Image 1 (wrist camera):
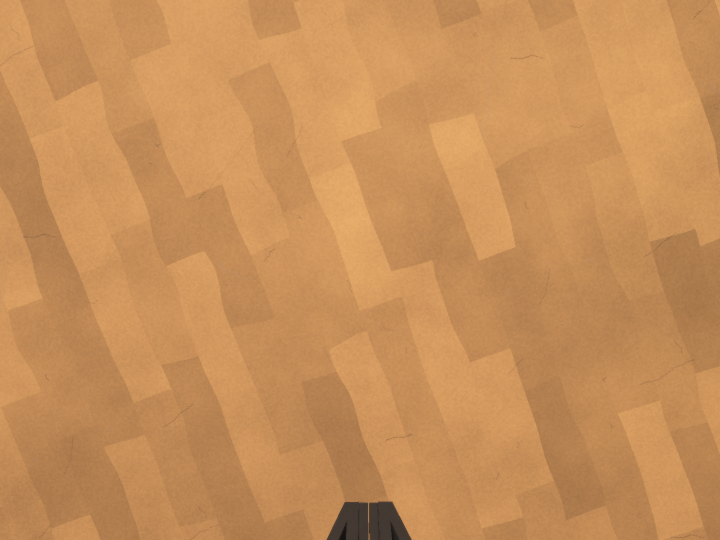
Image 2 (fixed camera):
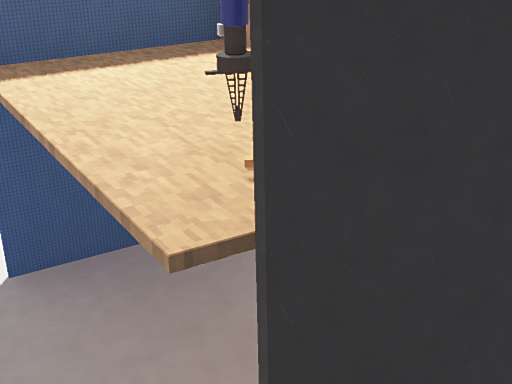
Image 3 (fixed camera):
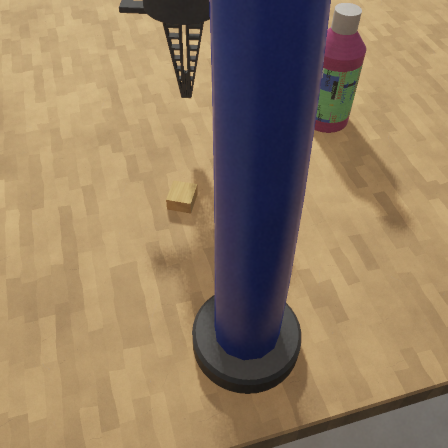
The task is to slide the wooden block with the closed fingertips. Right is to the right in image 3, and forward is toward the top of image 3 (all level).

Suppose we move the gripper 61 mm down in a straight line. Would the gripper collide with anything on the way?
Yes.
